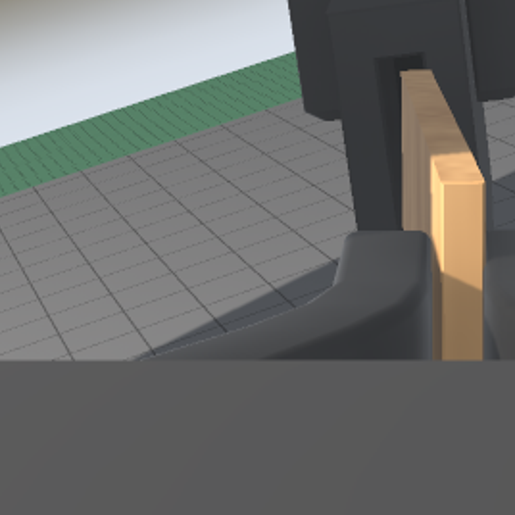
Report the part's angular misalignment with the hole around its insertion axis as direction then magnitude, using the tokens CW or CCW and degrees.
CW 6.7
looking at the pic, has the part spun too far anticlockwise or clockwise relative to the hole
clockwise
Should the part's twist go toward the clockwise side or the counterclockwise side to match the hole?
counterclockwise
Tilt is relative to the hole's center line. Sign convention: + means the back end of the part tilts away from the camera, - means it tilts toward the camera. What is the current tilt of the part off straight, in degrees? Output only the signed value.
-5.9
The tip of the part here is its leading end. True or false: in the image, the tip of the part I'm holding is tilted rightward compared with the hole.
False
